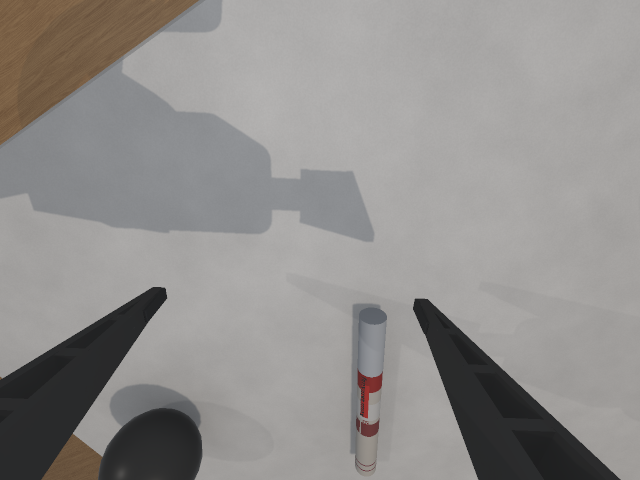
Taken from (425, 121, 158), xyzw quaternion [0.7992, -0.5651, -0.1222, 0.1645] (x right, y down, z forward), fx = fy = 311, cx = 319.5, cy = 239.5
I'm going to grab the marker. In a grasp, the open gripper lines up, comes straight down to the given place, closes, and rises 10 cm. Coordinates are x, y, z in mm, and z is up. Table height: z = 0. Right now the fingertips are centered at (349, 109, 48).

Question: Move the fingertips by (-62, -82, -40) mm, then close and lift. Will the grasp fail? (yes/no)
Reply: no
